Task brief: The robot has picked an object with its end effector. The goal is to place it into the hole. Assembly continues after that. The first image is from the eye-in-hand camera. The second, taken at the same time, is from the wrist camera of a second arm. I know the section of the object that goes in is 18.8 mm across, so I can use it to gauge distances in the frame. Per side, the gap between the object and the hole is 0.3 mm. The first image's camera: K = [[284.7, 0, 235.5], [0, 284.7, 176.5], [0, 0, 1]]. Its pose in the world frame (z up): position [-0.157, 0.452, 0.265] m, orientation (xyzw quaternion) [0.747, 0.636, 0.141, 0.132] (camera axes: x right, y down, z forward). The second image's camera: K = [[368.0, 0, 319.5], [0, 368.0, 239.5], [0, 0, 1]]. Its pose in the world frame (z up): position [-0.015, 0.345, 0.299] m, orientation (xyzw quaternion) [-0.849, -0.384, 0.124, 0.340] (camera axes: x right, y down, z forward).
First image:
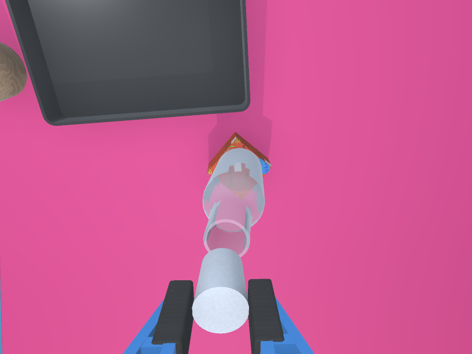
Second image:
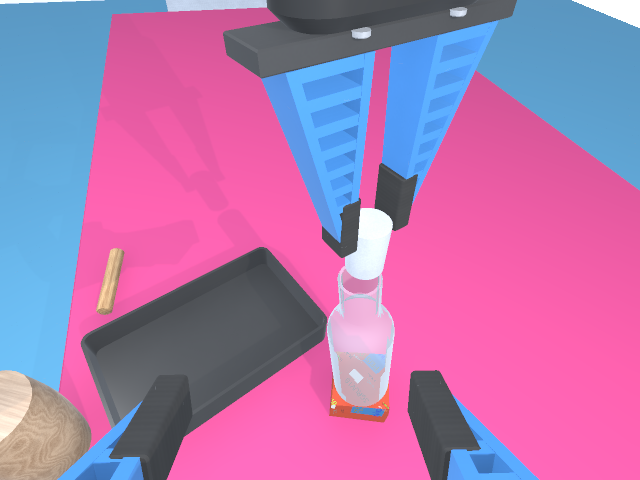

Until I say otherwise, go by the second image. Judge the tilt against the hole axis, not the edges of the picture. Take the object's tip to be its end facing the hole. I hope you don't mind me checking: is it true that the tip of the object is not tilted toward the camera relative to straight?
No
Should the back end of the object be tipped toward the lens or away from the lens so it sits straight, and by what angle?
Toward the lens, 3°
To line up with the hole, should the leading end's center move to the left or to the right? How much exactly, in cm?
0.20 cm left
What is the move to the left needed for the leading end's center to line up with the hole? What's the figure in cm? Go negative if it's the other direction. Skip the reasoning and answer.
0.20
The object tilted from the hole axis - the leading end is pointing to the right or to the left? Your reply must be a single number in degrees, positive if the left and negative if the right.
4
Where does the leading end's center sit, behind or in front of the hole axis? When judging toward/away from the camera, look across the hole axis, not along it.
In front
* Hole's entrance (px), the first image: (226, 240)
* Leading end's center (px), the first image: (222, 265)
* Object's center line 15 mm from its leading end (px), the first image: (221, 289)
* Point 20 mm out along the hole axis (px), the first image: (222, 265)
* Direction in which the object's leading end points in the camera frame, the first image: [-0.03, -0.30, 0.95]
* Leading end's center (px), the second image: (364, 265)
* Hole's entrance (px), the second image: (360, 278)
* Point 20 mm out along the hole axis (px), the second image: (359, 252)
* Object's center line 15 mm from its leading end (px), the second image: (366, 242)
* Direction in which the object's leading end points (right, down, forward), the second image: [0.01, 0.72, 0.70]
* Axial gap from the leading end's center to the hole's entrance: 1.48 cm
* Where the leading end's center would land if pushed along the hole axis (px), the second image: (364, 284)
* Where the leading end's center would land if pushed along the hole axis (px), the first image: (225, 247)
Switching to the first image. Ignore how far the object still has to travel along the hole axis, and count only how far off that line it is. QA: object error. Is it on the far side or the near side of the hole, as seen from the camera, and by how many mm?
Far side, 4.0 mm
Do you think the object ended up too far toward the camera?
No
